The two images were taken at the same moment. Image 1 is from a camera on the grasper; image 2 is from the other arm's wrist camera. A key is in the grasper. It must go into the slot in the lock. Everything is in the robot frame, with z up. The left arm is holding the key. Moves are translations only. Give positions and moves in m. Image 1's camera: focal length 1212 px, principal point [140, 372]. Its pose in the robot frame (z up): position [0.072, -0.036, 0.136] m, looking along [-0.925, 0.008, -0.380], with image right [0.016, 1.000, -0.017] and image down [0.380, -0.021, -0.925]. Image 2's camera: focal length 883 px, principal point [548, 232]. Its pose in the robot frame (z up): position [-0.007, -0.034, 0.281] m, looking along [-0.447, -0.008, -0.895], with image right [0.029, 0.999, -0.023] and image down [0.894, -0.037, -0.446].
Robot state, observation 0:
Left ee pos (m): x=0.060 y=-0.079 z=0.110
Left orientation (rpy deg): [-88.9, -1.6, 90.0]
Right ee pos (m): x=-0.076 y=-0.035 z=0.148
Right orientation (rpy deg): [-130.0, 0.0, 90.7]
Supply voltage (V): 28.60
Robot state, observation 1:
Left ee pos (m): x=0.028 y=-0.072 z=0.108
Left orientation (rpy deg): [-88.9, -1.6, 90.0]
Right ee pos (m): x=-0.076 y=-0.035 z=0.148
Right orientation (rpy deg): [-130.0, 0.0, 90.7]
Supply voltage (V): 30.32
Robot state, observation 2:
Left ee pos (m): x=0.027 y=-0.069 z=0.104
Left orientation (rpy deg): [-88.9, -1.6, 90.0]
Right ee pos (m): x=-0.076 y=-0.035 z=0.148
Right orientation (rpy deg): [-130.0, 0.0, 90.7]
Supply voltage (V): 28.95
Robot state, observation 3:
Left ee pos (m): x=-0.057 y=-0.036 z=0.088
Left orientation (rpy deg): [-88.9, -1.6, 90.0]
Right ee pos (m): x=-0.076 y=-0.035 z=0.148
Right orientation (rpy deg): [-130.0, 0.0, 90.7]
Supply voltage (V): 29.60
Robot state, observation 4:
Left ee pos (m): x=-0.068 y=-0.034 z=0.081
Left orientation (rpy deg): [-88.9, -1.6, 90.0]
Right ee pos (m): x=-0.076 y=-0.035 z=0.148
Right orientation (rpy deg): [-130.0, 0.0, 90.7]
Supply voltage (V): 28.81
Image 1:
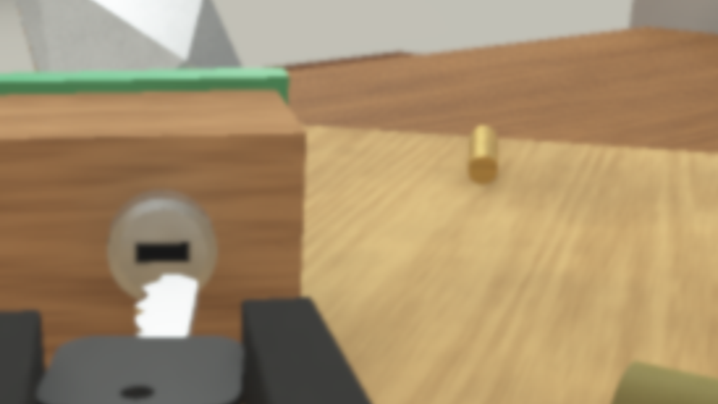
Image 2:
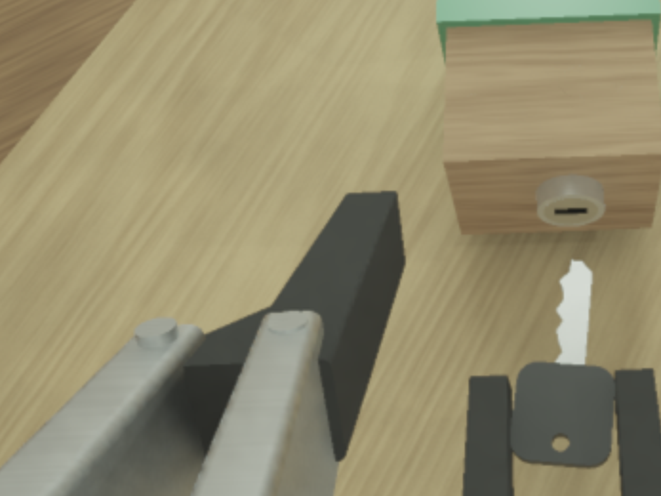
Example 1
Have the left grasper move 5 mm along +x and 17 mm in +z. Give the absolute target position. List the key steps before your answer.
Now at x=-0.068 y=-0.034 z=0.081
Move by x=0.005 y=0.000 z=0.017
x: -0.068 + 0.005 = -0.063
y: -0.034 + 0.000 = -0.034
z: 0.081 + 0.017 = 0.098
Final answer: x=-0.063 y=-0.034 z=0.098
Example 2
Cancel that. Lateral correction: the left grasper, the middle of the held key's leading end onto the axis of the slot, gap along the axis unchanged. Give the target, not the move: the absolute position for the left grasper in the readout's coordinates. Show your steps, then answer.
Now at x=-0.068 y=-0.034 z=0.081
Move by x=0.000 y=-0.001 z=0.001
x: -0.068 + 0.000 = -0.068
y: -0.034 - 0.001 = -0.035
z: 0.081 + 0.001 = 0.082
Final answer: x=-0.068 y=-0.035 z=0.082
